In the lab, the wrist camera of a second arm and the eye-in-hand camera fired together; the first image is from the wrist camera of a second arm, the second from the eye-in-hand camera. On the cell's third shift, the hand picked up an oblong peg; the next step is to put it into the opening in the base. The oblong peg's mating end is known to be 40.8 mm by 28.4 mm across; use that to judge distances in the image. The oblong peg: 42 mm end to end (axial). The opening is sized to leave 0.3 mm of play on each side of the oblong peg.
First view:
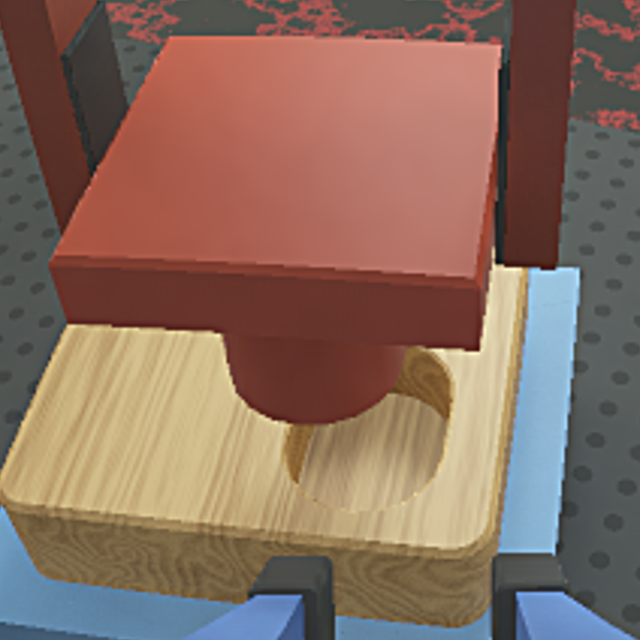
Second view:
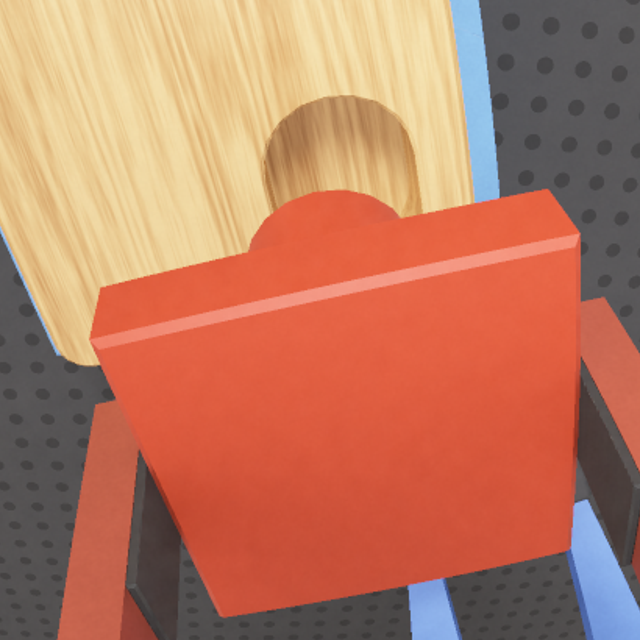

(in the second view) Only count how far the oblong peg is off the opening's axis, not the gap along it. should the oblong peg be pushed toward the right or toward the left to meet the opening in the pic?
toward the right
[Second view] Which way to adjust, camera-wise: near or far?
Near.
